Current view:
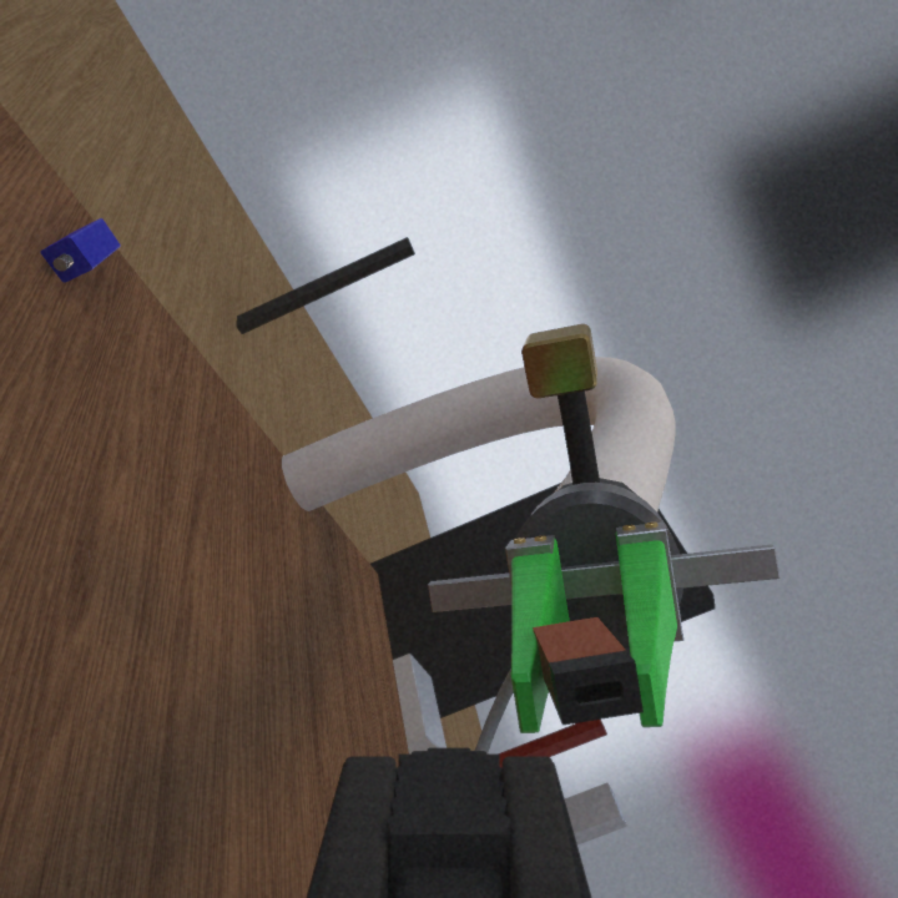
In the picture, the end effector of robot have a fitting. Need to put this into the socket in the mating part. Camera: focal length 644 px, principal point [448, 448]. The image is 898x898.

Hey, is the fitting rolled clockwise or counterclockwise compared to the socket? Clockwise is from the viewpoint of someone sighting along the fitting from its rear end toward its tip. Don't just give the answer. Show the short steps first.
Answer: Across its tip, its midline runs from [428, 753] to [469, 753]
Matched to the socket, that would run from [428, 756] to [469, 750]
So it's rolled about 9° clockwise
Final answer: Clockwise
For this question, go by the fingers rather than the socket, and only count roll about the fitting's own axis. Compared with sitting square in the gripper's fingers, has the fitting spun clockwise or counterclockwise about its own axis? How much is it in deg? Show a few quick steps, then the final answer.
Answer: Across its tip, its midline runs from [428, 753] to [469, 753]
Square in the fingers, that would run from [428, 753] to [469, 753]
So it's rolled about 0°
Final answer: 0°
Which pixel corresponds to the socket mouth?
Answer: [598, 693]
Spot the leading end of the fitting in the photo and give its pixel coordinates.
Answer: [448, 753]
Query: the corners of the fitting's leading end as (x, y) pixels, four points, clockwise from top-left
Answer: [428, 747], [469, 747], [469, 758], [428, 758]
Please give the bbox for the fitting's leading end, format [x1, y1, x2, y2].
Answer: [428, 747, 469, 758]
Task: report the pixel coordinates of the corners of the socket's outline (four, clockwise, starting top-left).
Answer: [575, 689], [620, 682], [622, 697], [577, 704]
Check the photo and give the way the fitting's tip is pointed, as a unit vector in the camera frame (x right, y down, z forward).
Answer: [0.00, -0.01, 1.00]
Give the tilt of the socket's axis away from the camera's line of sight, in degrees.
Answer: 24
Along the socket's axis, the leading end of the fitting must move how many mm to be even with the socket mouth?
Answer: 8.4 mm
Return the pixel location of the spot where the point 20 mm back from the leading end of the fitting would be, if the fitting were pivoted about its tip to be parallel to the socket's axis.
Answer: [448, 810]
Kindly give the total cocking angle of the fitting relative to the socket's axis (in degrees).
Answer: 0
